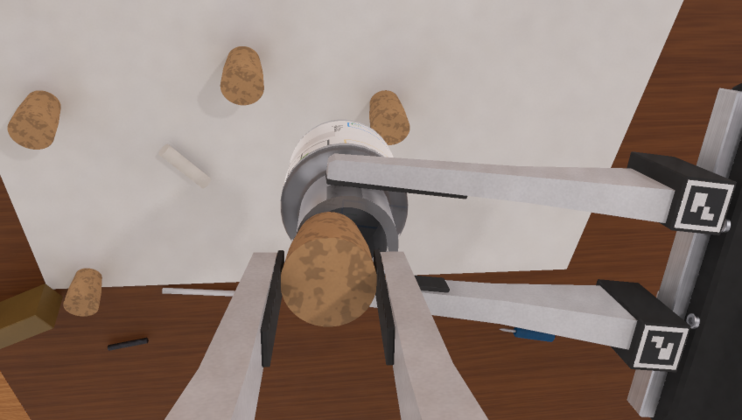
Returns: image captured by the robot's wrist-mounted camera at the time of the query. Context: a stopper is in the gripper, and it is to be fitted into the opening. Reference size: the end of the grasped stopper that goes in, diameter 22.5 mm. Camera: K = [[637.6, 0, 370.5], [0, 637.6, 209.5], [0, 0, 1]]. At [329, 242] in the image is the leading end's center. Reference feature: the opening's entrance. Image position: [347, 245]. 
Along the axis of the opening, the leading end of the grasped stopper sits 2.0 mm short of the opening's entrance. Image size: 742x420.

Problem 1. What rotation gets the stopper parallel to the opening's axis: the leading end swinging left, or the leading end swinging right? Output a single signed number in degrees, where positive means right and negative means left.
0.0

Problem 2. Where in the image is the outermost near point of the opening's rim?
[346, 207]

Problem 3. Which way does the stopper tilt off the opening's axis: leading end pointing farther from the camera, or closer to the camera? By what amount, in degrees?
0.0°

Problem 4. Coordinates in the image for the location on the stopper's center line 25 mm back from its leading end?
[328, 277]

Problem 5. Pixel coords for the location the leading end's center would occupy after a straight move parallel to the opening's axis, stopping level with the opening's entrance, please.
[329, 240]

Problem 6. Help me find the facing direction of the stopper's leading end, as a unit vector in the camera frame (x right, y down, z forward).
[-0.06, -0.30, 0.95]

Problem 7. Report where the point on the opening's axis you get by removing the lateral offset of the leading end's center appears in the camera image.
[347, 248]

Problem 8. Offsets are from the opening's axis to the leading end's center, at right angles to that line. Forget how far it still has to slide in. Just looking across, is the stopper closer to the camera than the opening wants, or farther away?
closer

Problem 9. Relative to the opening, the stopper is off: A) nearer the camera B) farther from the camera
A
